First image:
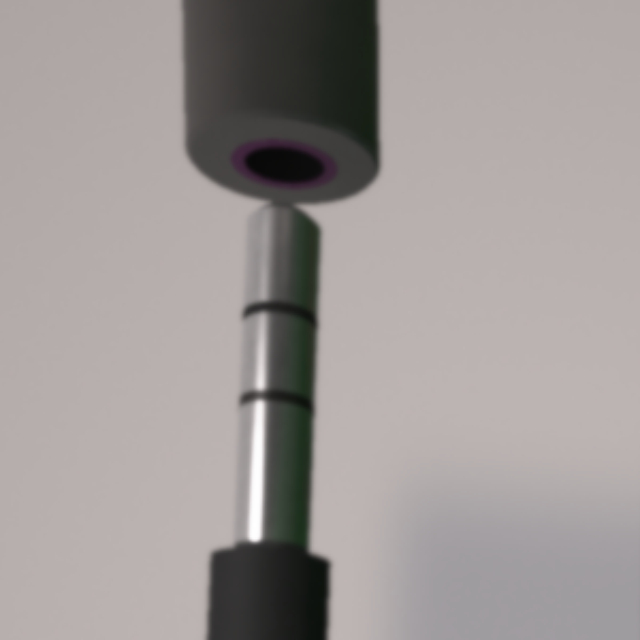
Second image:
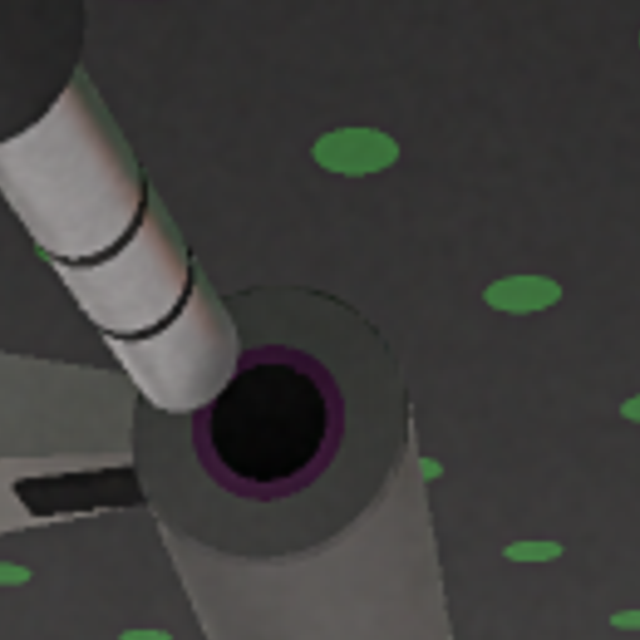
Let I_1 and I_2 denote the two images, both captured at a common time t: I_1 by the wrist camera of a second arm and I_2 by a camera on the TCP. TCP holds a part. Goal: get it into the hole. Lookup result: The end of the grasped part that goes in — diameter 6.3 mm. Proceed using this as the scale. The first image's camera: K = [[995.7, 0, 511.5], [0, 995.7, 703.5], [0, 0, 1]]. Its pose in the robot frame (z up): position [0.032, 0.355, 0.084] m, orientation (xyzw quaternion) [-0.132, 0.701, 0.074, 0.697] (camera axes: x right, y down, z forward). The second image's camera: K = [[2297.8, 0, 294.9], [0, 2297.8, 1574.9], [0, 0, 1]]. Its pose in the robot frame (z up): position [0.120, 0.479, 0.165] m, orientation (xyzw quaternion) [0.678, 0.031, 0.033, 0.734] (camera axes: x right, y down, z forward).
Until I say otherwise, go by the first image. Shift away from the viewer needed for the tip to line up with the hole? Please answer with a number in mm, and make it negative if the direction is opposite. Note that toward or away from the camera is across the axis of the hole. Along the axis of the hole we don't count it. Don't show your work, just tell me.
4

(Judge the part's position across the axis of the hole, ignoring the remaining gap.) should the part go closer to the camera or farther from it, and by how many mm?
farther from the camera, 4 mm

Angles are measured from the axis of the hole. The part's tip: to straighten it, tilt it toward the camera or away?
Toward, by 7°.

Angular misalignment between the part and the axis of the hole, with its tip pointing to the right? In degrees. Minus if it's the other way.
3

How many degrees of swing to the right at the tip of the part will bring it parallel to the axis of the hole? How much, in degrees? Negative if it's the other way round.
-3
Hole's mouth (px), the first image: (284, 165)
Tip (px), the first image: (284, 217)
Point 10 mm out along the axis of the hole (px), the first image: (286, 279)
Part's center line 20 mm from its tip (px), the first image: (275, 443)
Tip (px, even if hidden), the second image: (190, 363)
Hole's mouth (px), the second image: (268, 423)
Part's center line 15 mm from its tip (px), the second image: (99, 220)
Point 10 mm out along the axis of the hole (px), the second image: (241, 333)
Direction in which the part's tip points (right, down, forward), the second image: [0.27, -0.02, 0.96]
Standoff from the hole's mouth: 6 mm
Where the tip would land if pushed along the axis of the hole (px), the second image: (209, 415)
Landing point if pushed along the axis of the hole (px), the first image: (283, 145)
